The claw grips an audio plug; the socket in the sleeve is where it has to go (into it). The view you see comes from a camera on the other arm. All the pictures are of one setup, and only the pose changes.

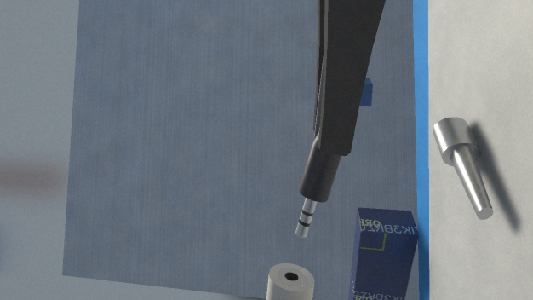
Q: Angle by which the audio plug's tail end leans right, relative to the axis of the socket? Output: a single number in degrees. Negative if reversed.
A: 10
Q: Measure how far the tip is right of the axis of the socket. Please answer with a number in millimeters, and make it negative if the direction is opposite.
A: 1.3
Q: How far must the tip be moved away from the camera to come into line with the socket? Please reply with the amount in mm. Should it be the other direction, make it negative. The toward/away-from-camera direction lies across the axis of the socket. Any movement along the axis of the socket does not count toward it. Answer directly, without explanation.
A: -3.7
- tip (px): [300, 235]

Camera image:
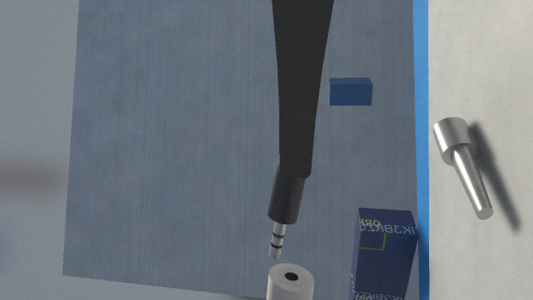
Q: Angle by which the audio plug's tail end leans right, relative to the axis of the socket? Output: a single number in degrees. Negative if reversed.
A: 5
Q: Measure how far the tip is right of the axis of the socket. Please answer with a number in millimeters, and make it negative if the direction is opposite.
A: -6.0
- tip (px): [273, 257]

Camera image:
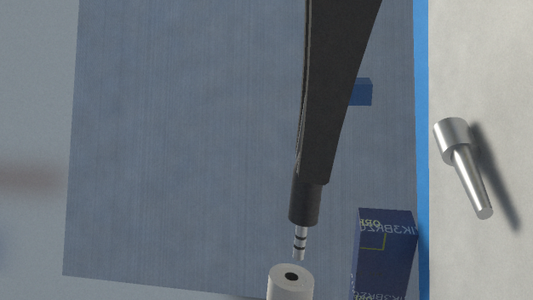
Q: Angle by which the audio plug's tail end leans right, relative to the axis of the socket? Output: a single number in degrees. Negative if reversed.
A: 0
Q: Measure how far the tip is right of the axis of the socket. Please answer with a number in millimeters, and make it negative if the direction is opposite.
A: 1.3
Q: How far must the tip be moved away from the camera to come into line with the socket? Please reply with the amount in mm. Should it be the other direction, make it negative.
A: -3.0
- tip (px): [297, 258]

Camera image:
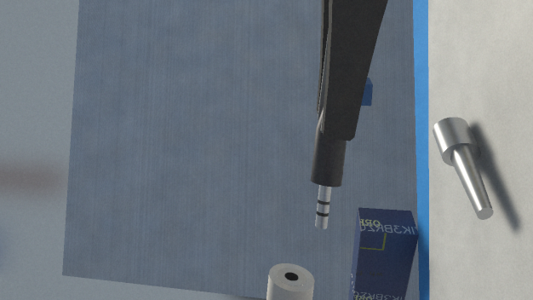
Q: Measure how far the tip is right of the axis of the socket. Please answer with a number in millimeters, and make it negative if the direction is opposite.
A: 6.9
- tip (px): [320, 228]

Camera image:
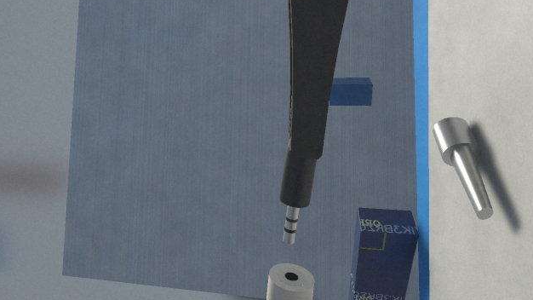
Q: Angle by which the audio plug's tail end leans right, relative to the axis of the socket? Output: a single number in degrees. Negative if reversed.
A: 2
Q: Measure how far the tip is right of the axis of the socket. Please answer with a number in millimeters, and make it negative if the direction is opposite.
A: -2.1
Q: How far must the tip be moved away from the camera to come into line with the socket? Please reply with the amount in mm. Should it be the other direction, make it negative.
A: -0.3
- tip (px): [288, 242]

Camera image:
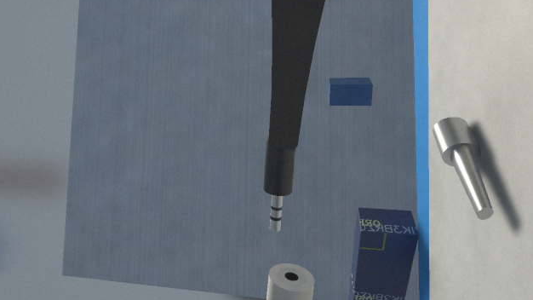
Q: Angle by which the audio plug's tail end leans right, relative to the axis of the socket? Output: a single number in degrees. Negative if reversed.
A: -2
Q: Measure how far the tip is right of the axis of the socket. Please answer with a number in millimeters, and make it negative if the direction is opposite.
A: -6.6
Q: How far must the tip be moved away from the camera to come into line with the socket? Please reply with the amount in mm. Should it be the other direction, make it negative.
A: -5.8
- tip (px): [274, 230]

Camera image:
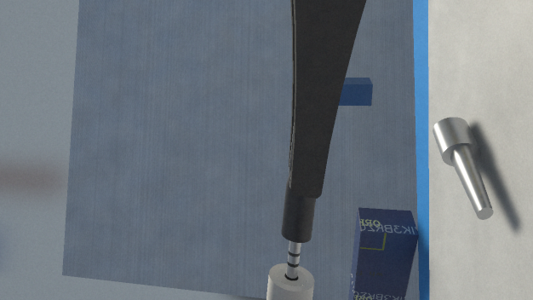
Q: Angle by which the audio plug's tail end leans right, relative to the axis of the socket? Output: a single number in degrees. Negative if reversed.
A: 0
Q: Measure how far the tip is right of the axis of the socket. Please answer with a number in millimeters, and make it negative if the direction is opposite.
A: 0.0
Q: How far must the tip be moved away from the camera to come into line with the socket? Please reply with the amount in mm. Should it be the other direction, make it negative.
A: 0.0
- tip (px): [291, 276]

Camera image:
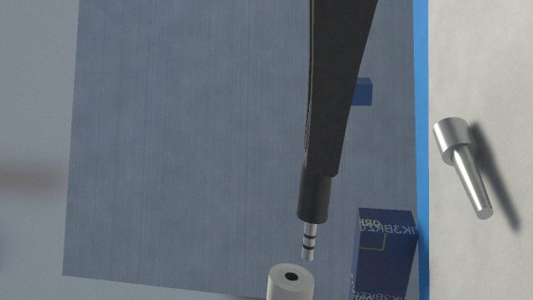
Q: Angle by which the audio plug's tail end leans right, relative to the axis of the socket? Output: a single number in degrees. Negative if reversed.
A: 0
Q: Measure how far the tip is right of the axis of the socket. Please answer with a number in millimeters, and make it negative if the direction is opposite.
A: 4.0
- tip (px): [307, 259]
